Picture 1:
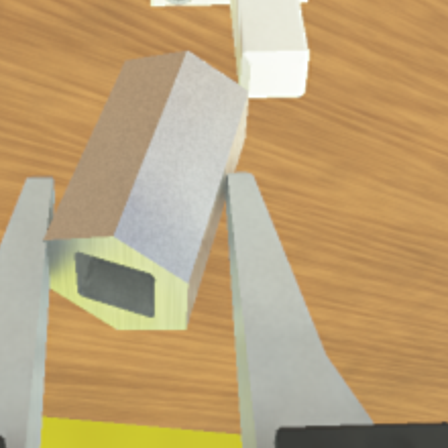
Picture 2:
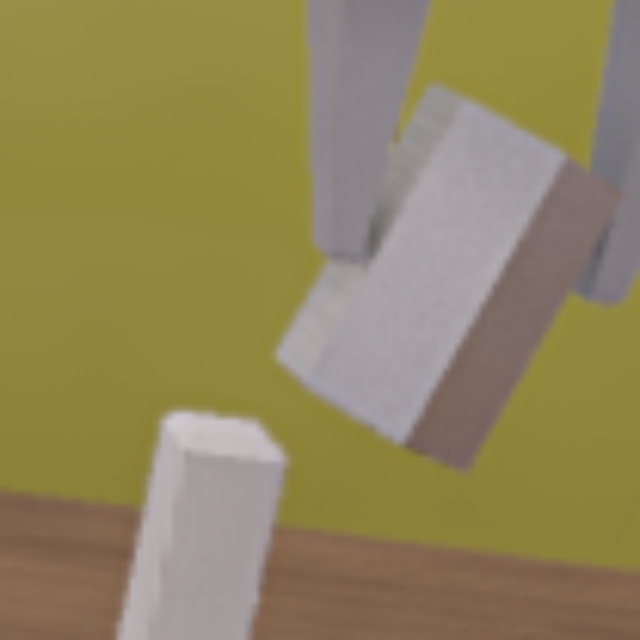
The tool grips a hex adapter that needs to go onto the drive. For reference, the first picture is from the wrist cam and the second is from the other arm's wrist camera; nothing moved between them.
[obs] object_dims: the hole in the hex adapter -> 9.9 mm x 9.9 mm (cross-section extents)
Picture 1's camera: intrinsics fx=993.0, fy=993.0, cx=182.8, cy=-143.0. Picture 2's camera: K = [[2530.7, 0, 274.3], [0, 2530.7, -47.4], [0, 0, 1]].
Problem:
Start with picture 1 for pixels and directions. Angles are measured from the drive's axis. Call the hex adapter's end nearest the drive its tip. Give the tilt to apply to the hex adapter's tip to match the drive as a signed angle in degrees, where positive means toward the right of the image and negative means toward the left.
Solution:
-19°

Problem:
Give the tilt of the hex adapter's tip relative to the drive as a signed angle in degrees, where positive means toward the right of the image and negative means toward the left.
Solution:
+19°

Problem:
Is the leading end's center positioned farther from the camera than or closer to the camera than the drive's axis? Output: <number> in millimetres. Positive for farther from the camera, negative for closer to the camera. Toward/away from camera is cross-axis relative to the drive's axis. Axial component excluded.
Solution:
-2

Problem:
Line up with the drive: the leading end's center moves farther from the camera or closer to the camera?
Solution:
Farther

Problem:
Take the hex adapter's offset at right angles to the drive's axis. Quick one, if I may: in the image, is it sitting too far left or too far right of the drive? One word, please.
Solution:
left

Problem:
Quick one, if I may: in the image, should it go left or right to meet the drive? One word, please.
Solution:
right
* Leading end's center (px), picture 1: [186, 98]
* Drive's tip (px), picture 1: [274, 80]
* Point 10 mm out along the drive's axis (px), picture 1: [282, 138]
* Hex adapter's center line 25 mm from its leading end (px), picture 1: [126, 255]
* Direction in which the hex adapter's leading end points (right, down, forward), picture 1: [0.29, -0.57, 0.76]
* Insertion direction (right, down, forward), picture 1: [-0.04, -0.59, 0.80]
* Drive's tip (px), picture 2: [226, 428]
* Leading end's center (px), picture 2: [368, 415]
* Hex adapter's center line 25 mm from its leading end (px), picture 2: [506, 174]
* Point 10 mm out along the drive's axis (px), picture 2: [249, 319]
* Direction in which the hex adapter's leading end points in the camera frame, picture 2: [-0.50, 0.87, -0.05]
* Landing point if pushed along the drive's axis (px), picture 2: [362, 447]
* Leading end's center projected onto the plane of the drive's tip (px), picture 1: [185, 81]

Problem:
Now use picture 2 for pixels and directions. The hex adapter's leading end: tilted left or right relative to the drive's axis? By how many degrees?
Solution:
Left, 18 degrees

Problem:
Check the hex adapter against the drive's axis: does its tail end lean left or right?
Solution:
Right

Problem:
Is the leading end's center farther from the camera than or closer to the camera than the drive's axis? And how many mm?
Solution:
Farther, 4 mm

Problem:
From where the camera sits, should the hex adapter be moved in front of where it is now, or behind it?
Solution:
in front
